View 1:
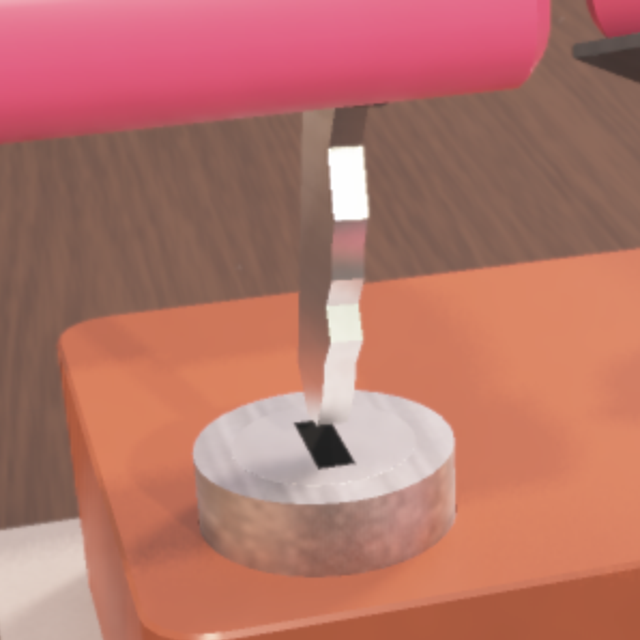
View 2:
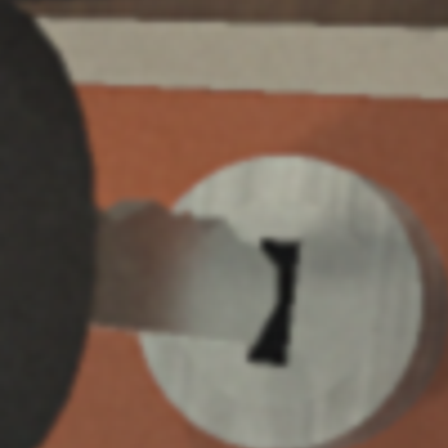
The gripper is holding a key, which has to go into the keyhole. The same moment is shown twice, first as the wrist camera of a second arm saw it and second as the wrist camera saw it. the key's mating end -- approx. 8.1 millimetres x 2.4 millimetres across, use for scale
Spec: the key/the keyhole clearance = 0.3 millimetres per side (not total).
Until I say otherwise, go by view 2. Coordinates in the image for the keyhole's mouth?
(274, 302)
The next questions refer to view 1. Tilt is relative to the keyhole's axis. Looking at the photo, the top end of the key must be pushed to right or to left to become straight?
left
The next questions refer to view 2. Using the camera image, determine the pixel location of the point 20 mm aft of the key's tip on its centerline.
(107, 260)
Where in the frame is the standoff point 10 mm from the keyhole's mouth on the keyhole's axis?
(217, 289)
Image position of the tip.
(258, 286)
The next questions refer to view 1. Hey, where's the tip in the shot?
(327, 417)
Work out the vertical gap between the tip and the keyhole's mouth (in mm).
2.5 mm
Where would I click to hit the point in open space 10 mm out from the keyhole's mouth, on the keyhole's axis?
(316, 321)
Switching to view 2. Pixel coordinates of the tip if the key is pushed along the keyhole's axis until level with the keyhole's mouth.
(272, 289)
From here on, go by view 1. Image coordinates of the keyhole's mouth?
(324, 443)
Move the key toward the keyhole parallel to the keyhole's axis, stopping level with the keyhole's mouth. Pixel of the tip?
(329, 447)
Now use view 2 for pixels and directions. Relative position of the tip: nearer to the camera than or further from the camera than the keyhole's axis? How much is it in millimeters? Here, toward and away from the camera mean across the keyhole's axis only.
further, 0.3 mm
